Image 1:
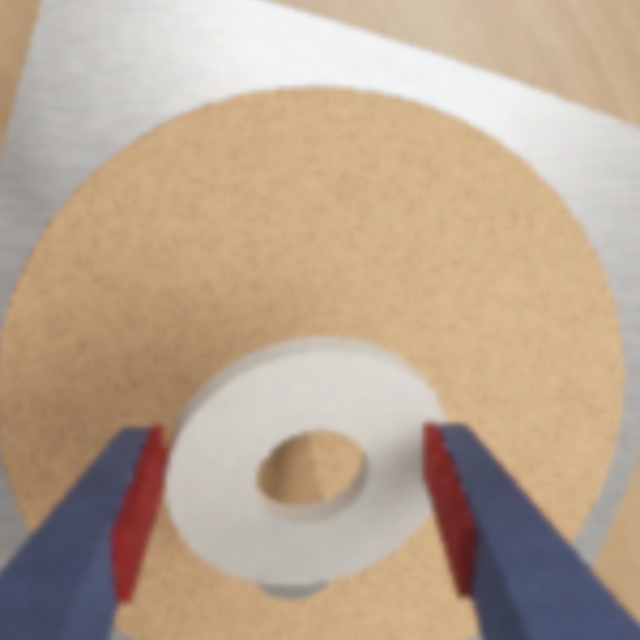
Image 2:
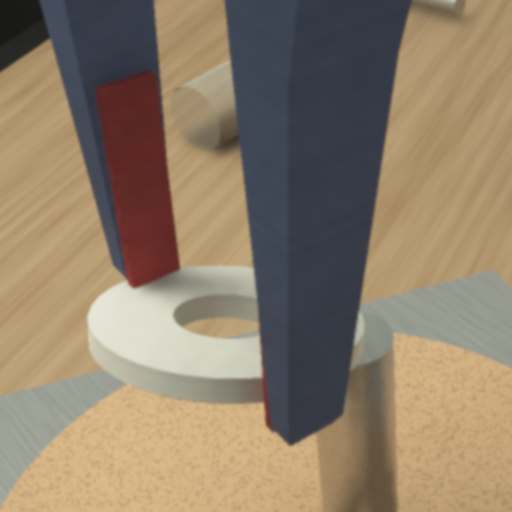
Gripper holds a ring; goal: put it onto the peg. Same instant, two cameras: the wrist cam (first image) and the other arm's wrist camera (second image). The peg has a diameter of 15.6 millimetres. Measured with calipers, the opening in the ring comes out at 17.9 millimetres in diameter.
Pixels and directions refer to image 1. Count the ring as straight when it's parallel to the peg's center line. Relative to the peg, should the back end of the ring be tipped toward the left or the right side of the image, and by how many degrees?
Toward the left side, 5 degrees
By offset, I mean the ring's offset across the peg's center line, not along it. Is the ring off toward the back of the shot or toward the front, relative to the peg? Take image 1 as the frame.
Toward the front
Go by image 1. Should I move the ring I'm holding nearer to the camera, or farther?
I should move it farther.
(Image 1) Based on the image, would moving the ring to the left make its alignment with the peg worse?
No
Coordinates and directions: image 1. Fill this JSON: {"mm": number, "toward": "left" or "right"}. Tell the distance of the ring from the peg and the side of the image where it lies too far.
{"mm": 5.2, "toward": "right"}
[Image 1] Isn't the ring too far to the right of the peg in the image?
Yes
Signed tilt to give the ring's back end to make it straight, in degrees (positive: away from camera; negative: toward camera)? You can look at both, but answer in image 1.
-15°
